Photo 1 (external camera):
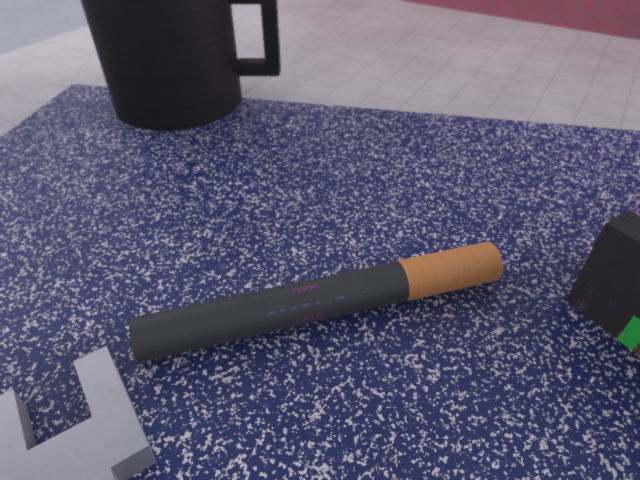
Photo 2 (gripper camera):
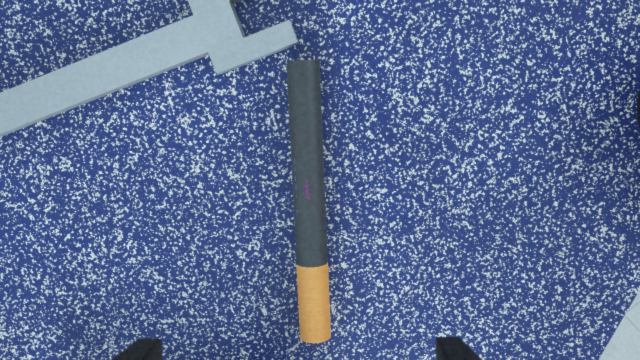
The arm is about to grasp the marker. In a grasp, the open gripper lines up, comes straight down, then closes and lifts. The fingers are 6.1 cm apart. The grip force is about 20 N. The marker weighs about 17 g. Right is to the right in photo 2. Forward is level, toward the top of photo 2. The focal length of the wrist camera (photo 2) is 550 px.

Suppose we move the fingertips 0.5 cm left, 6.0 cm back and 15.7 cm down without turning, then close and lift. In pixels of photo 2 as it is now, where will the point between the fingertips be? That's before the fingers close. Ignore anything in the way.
(311, 312)

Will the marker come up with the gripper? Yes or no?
Yes

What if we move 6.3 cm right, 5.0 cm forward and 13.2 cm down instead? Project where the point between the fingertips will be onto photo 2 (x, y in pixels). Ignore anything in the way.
(462, 103)

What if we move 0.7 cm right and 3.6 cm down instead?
(330, 289)
